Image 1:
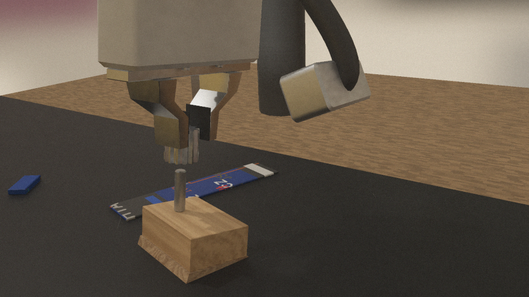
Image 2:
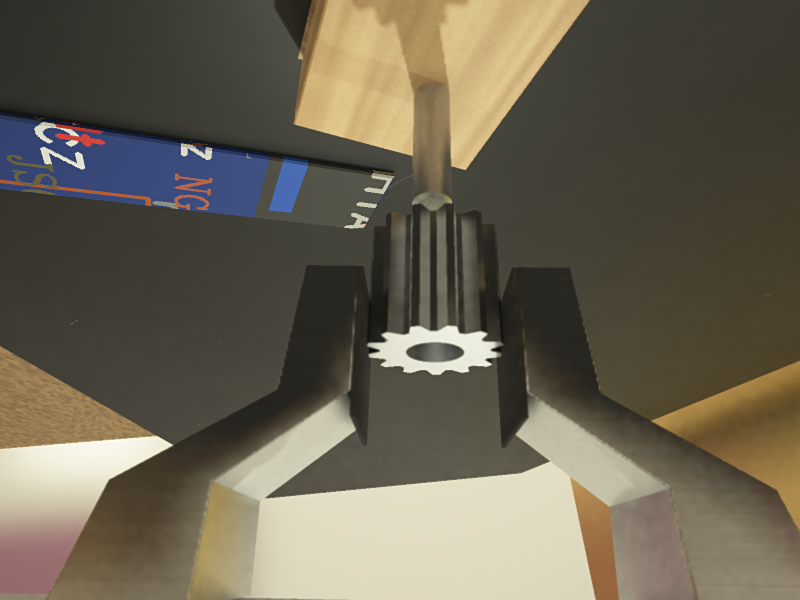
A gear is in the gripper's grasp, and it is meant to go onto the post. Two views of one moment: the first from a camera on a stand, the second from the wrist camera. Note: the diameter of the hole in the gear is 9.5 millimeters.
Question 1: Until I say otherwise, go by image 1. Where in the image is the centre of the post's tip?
(180, 170)

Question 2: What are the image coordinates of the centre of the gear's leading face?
(181, 160)

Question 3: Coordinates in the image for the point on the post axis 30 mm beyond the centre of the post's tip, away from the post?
(182, 125)

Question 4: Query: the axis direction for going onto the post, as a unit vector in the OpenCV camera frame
[-0.06, 0.97, 0.24]

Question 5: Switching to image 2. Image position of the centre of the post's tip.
(432, 207)

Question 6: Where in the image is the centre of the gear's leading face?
(434, 239)

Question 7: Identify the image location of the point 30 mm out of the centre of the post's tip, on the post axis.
(432, 362)

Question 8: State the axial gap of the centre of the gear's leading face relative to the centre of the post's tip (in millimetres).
7.1 mm

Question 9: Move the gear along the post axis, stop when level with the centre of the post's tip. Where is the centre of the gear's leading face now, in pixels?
(434, 206)

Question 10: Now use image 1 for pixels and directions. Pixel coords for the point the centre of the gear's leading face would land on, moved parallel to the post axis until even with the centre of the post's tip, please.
(180, 170)

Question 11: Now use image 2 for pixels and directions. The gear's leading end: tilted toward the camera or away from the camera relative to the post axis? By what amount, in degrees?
0°

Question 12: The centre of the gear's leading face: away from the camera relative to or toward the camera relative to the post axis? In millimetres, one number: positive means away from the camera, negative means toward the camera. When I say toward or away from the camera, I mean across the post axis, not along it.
-0.5
